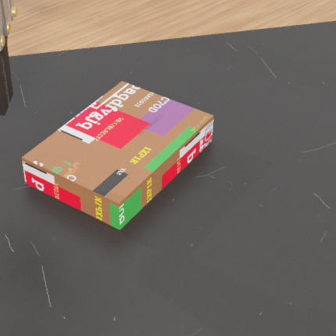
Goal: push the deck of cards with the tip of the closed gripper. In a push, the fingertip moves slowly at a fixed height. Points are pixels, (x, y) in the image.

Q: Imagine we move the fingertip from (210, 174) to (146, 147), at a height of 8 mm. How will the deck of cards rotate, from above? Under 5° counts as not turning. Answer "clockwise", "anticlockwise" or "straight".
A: anticlockwise
